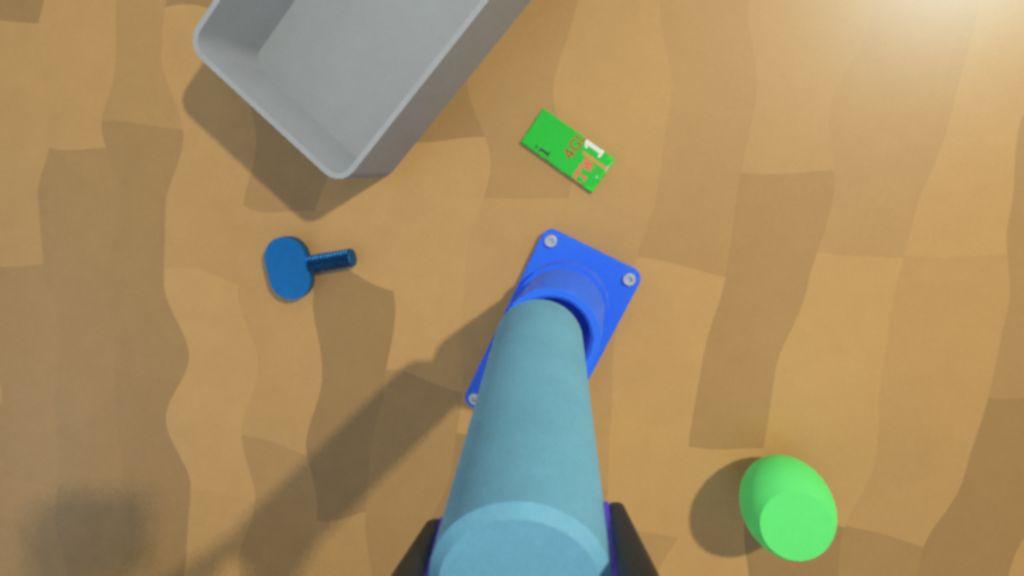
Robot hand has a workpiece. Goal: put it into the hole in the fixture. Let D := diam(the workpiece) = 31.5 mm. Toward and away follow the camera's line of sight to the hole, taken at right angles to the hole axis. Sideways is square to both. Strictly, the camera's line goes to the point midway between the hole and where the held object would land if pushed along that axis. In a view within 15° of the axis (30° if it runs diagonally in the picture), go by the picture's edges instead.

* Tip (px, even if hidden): (538, 339)
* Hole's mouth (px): (550, 337)
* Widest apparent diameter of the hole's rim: 80 px
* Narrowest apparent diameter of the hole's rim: 76 px
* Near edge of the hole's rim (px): (566, 301)
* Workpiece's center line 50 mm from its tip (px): (534, 397)
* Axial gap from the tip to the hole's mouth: 28 mm
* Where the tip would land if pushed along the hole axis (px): (547, 321)
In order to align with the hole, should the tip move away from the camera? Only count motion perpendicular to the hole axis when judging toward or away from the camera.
Yes
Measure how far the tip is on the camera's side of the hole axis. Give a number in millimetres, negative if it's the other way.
+5
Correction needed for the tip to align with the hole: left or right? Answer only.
Right
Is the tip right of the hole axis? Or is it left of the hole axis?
Left
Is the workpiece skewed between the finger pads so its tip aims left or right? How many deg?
0°
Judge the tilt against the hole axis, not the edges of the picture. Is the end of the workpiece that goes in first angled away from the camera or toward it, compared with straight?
toward
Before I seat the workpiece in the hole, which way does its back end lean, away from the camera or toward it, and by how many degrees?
Away from the camera, by 2 degrees.
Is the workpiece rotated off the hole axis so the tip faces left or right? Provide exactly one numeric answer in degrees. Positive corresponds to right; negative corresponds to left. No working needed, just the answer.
-7
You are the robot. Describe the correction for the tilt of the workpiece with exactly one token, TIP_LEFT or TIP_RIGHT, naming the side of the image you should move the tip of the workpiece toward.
TIP_RIGHT
